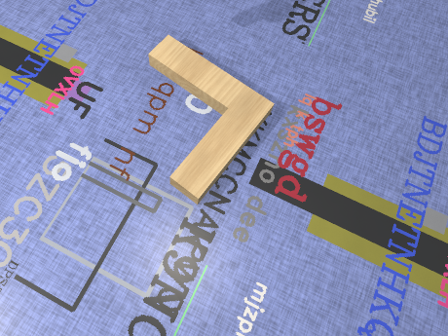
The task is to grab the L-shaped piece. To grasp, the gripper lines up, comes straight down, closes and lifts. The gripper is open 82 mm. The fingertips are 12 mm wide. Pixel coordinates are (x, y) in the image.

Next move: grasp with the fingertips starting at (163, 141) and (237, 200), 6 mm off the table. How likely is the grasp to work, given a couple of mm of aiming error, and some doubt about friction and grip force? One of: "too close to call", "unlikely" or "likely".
likely
